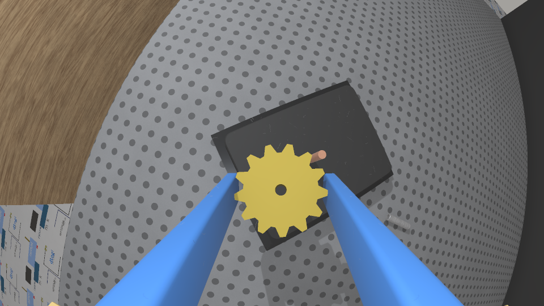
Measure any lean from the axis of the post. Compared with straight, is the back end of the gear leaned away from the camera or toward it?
Toward the camera
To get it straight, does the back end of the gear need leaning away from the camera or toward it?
Away from the camera
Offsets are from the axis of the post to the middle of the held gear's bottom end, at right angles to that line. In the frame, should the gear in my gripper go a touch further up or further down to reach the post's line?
up
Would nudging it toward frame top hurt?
No
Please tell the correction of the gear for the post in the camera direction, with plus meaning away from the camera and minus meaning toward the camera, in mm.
+35.3 mm
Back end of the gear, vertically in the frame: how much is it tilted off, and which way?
5°, up
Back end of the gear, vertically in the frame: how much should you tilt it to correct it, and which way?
5°, down
